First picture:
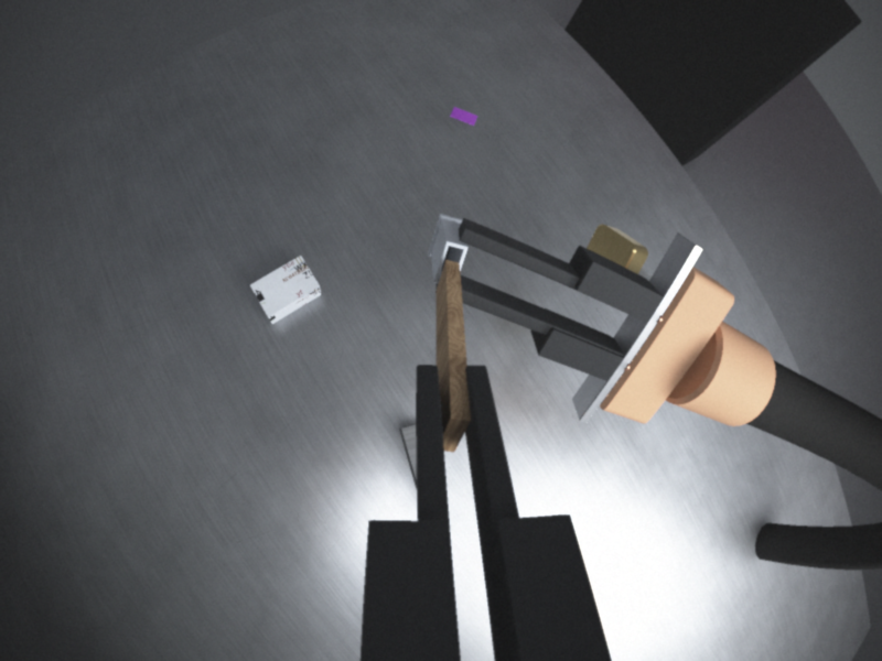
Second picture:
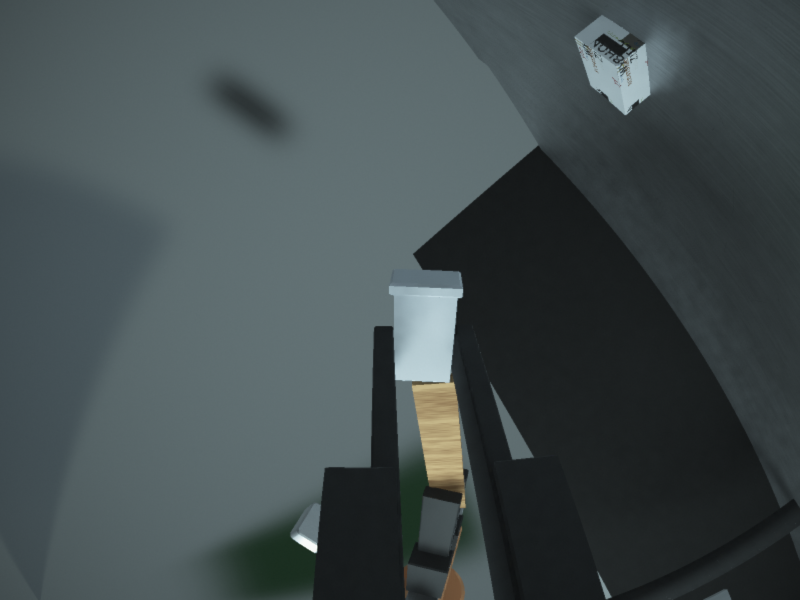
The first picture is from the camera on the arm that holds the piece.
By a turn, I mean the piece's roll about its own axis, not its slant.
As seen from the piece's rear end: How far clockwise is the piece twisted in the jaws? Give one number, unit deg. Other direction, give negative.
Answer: 12.1
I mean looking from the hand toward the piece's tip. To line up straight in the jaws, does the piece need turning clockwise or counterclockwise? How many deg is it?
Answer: 12.1° counterclockwise
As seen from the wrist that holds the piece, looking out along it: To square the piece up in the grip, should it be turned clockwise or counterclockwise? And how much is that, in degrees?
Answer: 12.1° counterclockwise
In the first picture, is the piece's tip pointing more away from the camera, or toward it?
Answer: away
